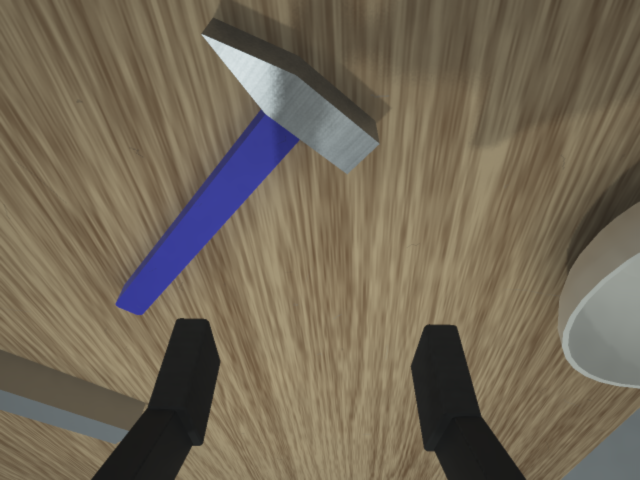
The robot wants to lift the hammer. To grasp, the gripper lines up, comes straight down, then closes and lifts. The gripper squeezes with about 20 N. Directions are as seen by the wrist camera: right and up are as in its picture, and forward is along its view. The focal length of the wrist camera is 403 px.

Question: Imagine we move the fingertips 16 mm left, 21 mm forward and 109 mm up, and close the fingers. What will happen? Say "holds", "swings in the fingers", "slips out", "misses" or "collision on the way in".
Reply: holds

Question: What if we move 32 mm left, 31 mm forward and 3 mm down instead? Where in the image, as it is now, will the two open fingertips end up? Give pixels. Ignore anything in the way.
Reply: (156, 329) and (319, 333)

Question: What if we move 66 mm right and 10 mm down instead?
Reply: (417, 371) and (618, 376)

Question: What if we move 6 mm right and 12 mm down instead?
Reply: (232, 379) and (433, 383)

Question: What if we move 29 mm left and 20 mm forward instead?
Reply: (152, 328) and (327, 332)

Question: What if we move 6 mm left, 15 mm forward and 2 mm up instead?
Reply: (210, 326) and (391, 331)

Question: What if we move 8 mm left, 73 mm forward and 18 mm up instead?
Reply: (236, 270) and (366, 273)

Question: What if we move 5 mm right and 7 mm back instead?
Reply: (224, 347) and (437, 352)
